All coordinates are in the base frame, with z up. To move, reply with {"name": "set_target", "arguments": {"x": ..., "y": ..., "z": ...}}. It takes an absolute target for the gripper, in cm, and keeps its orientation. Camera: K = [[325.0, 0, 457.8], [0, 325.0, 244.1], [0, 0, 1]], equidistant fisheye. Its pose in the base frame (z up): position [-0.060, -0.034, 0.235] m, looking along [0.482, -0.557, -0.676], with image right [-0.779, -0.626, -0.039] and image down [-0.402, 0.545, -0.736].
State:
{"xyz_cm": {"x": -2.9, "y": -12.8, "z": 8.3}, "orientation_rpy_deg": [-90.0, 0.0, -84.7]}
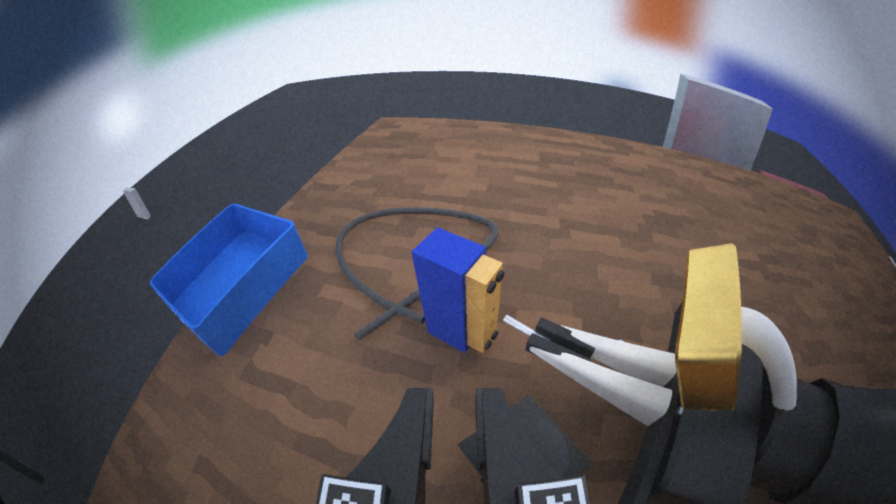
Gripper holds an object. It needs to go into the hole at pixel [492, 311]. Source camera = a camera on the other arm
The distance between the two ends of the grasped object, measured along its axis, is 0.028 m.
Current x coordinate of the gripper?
-2.9
